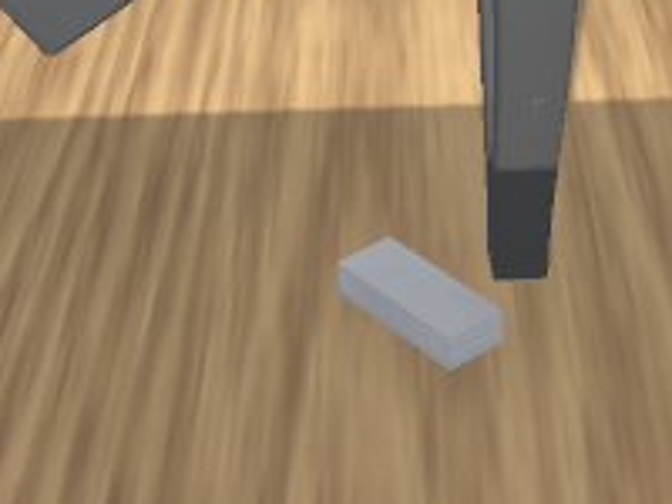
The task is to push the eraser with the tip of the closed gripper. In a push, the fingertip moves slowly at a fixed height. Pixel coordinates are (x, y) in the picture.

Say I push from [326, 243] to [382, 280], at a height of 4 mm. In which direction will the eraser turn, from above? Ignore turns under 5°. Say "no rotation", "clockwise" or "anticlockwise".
no rotation
